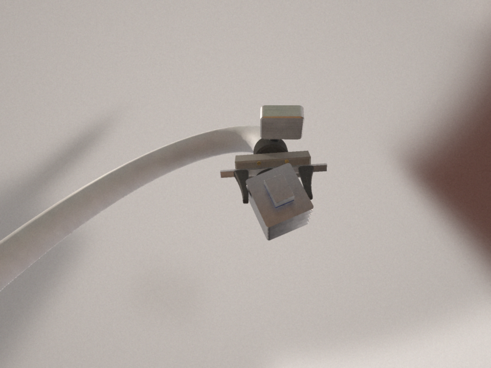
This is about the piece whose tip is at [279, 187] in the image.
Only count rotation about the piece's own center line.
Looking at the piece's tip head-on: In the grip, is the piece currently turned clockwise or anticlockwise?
anticlockwise
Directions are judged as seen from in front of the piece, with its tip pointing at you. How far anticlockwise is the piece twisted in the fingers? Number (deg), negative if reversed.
20
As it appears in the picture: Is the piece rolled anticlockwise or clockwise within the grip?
anticlockwise
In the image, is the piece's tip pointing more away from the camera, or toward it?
toward
